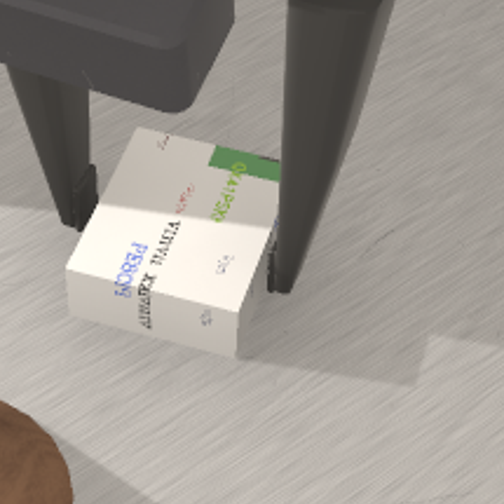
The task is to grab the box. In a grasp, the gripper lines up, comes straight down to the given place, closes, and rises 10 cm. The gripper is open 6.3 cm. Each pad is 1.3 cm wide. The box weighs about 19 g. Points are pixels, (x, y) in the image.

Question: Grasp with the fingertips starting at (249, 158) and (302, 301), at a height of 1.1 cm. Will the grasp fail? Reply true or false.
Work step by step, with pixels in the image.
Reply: Way in: clear.
The fingers overlap it by 1.1 cm from their tips.
They meet a corner or a slope.
That's too steep for friction to hold.
Answer: true
